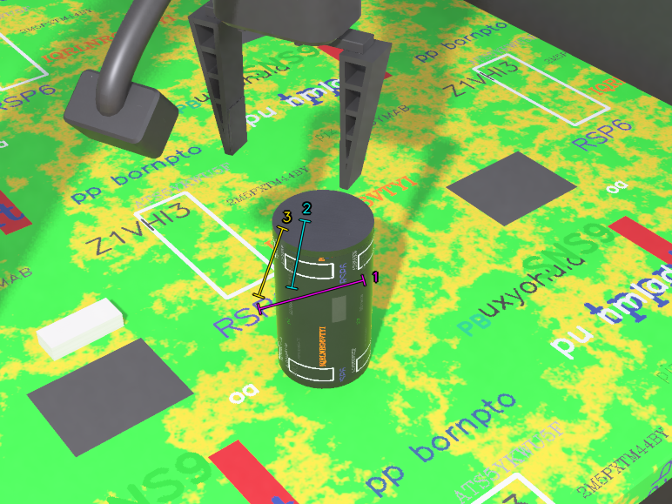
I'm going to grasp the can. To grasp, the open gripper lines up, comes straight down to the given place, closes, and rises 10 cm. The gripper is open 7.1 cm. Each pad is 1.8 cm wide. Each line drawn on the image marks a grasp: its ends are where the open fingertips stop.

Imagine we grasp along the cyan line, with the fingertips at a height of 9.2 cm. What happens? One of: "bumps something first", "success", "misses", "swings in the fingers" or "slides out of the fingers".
success
